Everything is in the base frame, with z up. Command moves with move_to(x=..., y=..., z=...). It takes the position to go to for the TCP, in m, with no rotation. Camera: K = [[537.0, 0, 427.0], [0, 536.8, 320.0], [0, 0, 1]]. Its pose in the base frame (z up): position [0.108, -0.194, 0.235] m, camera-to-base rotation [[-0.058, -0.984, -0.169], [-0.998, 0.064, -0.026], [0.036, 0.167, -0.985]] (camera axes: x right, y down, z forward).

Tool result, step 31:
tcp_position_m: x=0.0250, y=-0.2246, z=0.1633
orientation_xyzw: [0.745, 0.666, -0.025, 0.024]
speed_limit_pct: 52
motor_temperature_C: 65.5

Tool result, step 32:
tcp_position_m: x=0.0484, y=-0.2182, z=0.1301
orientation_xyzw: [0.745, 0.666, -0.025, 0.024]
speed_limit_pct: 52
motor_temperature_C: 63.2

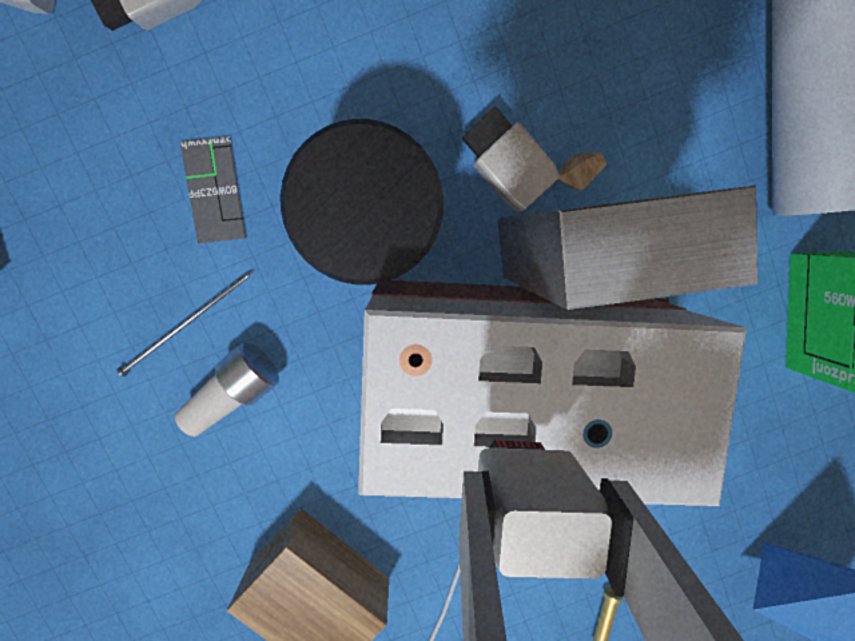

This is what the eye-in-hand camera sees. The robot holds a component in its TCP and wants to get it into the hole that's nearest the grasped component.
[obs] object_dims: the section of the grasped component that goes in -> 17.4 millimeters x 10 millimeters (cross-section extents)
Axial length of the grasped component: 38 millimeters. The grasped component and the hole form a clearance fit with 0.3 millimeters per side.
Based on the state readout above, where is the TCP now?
x=0.0484, y=-0.2182, z=0.1301
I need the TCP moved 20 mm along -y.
move_to(x=0.0484, y=-0.2382, z=0.1301)
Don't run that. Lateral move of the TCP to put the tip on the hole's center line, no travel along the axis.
move_to(x=0.0500, y=-0.2185, z=0.1301)
